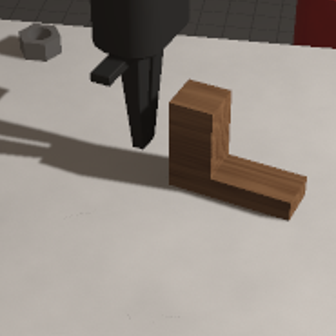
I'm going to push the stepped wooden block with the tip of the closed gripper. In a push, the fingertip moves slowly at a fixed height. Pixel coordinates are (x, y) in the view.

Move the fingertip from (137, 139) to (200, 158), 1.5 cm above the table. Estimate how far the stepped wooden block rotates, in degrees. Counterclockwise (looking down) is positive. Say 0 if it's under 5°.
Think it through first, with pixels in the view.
In the view, it goes mostly right.
The center of mass is at (217, 153). Projected to the push's height, it's at (216, 162).
The push's line passes through the center of mass.
Pushing right, through the center of mass, slides it with almost no turn.
Answer: 0
